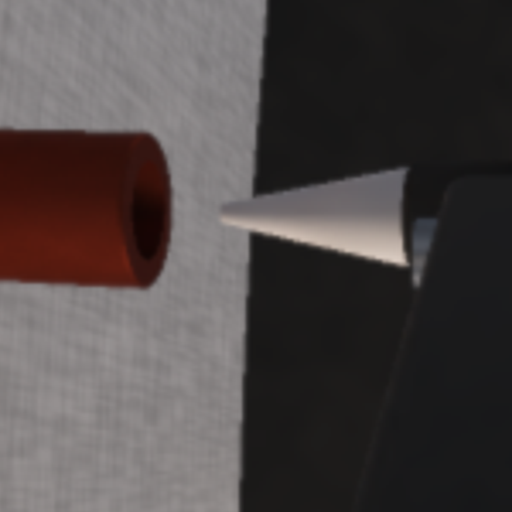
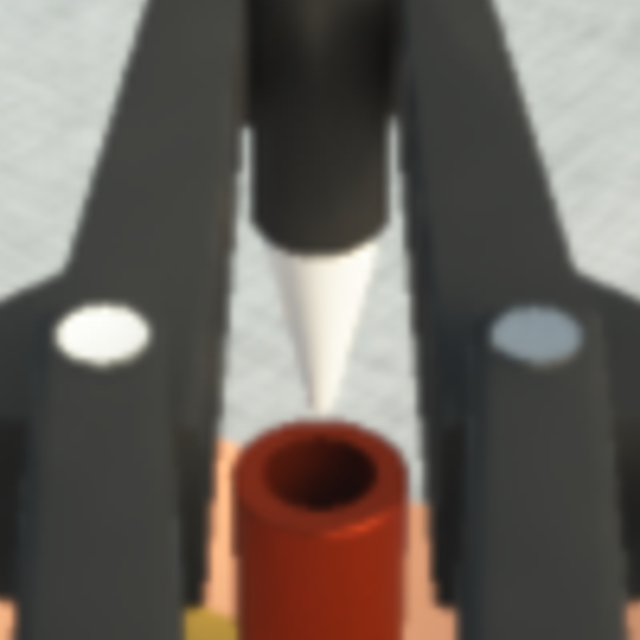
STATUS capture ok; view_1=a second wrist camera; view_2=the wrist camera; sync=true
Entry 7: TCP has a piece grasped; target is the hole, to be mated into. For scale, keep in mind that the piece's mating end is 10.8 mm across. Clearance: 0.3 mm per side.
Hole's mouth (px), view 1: [148, 210]
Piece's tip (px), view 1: [222, 213]
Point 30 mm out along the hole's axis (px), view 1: [408, 216]
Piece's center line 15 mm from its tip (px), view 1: [353, 215]
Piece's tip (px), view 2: [320, 405]
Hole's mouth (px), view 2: [319, 472]
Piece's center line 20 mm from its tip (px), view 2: [320, 236]
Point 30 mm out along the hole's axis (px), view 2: [319, 225]
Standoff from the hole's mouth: 8.9 mm
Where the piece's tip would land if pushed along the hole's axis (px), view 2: [320, 473]
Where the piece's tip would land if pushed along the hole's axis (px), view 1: [148, 210]

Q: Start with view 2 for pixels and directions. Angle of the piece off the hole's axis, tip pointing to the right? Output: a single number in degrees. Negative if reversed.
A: 0

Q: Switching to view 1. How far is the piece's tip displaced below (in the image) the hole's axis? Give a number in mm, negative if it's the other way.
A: 0.0

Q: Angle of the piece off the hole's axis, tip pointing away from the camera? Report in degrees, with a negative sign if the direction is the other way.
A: 0
